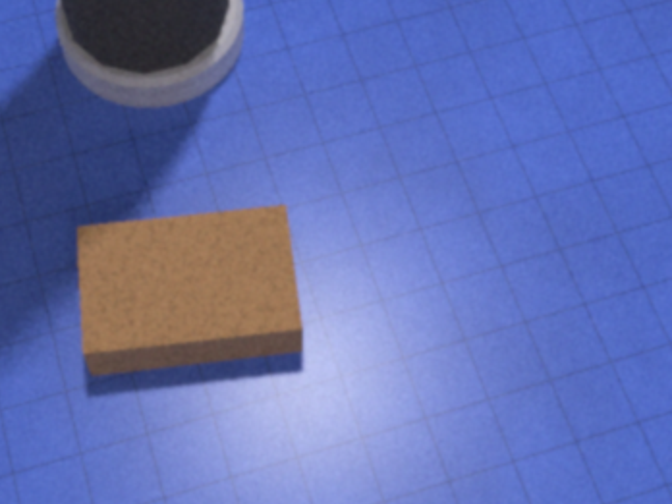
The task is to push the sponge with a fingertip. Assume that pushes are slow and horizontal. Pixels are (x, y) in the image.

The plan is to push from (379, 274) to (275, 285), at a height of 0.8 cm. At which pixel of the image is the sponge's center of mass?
(189, 289)

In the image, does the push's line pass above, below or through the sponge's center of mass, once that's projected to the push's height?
Through it

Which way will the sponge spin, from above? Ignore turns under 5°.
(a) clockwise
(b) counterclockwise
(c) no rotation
c
